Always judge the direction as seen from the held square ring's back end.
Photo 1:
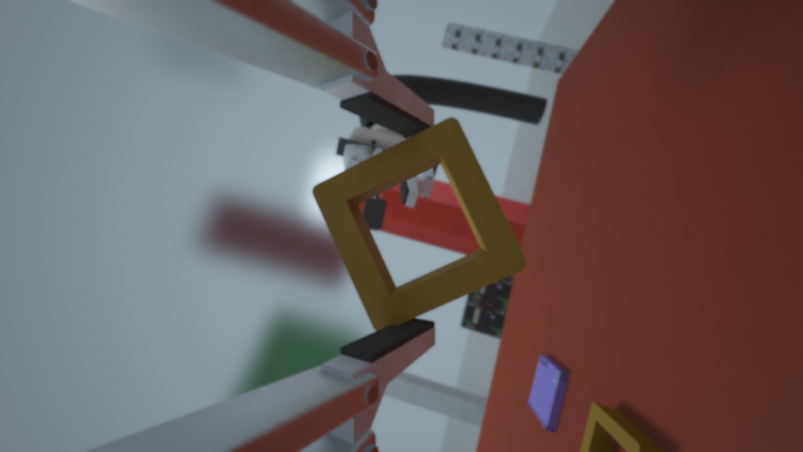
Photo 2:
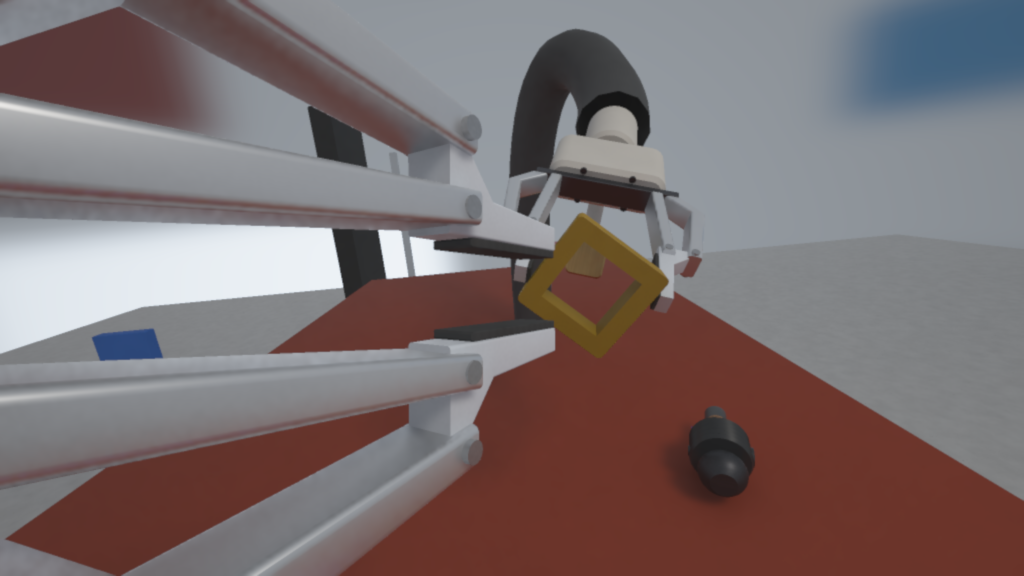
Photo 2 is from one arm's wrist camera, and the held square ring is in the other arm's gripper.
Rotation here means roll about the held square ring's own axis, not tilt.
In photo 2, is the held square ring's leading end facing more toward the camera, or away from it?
Toward
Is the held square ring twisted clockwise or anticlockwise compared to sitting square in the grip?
Anticlockwise
